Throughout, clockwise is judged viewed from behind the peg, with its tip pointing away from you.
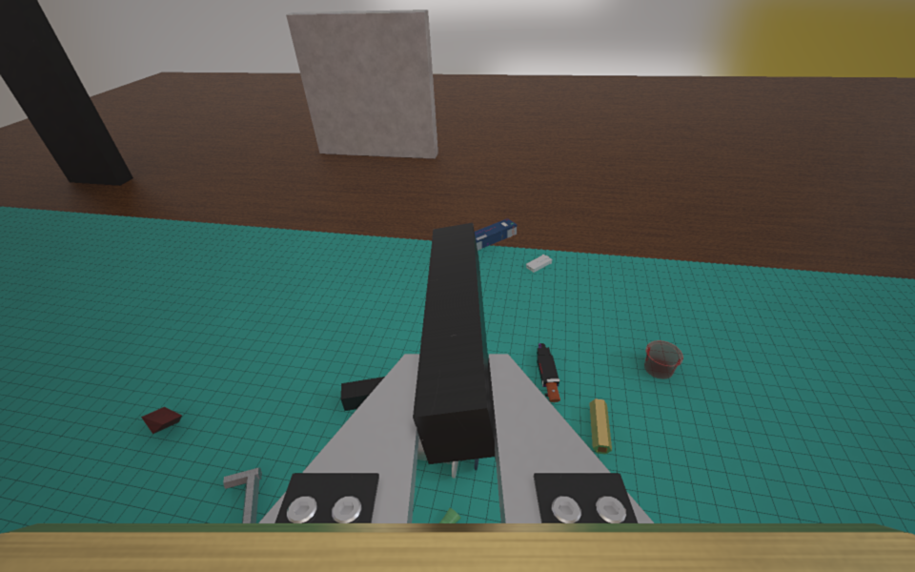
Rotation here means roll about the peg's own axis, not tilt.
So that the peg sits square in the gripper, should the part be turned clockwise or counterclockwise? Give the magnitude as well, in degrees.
Clockwise, 10 degrees
